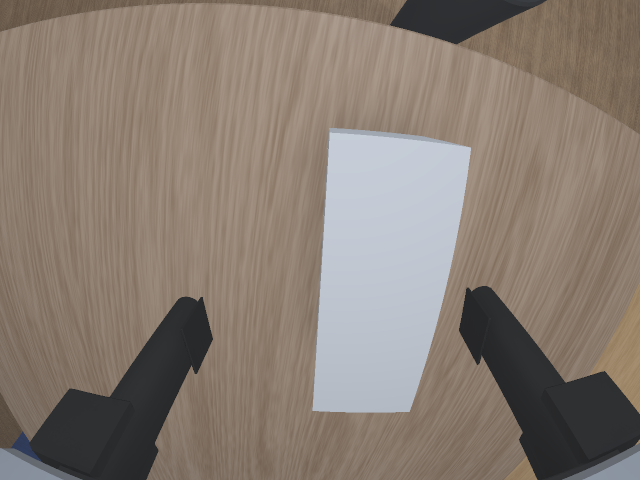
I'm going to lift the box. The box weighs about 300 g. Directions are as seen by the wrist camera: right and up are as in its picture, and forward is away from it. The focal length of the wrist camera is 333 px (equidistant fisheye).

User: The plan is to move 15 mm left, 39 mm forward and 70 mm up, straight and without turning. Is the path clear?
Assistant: No.

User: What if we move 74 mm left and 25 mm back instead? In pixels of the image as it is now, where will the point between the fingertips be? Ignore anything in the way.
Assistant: (119, 325)

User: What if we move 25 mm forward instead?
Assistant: (332, 305)

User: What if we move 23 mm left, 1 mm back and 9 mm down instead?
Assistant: (274, 339)

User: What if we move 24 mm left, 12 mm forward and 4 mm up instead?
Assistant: (275, 301)
